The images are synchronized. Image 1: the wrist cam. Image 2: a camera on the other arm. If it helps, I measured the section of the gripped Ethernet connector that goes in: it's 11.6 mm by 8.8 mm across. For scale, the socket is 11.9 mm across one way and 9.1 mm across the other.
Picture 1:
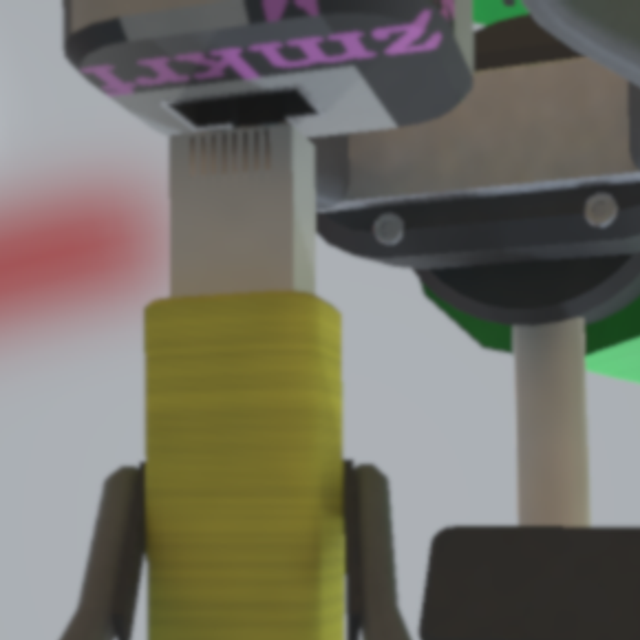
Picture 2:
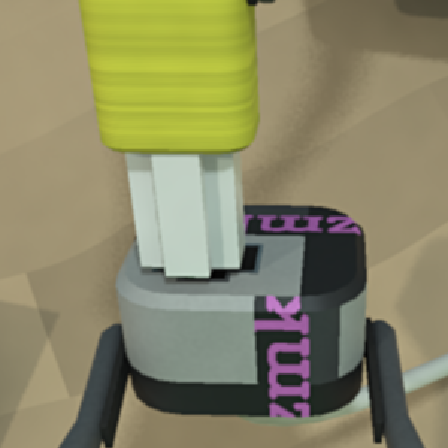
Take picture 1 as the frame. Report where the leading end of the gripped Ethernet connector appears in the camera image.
x=242, y=139
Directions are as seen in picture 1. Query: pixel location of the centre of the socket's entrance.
x=244, y=108
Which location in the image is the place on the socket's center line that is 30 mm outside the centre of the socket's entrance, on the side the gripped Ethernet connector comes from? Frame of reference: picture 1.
x=248, y=450
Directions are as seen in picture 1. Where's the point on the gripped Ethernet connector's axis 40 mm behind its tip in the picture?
x=246, y=580
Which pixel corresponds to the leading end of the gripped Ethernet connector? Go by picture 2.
x=195, y=256
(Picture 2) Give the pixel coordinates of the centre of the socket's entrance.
x=209, y=257
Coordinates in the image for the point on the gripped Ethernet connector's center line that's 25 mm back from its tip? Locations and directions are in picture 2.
x=174, y=39
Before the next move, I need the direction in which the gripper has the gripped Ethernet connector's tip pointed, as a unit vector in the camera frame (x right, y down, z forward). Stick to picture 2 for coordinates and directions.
[0.00, 0.83, 0.56]
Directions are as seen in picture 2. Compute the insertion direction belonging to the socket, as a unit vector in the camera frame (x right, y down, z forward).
[-0.01, 0.83, 0.57]
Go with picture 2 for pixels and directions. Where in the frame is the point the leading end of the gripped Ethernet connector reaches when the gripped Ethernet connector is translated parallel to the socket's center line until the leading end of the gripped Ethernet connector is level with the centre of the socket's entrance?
x=196, y=268
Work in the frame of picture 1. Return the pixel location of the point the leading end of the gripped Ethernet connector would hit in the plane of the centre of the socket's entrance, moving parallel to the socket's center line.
x=242, y=120
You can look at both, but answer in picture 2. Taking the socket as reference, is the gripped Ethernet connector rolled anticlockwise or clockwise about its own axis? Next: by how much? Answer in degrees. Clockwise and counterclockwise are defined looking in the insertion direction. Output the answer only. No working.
0.0 degrees
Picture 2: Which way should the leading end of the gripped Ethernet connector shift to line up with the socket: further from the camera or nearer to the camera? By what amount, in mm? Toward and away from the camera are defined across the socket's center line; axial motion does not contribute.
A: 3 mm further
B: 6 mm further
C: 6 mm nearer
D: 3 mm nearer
A
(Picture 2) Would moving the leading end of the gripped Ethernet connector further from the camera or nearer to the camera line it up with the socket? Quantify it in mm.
Further, 3 mm
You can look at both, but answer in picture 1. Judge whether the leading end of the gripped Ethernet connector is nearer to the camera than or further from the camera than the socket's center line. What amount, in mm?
Further, 3 mm
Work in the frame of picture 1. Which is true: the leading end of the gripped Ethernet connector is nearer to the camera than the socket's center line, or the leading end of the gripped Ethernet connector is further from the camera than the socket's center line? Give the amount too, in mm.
Further, 3 mm
